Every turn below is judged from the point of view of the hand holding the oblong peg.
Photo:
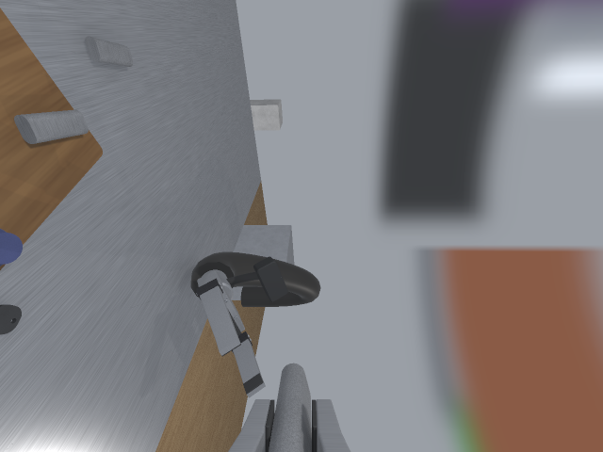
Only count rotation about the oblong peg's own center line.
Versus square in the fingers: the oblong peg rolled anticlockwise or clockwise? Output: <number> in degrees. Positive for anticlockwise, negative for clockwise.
15
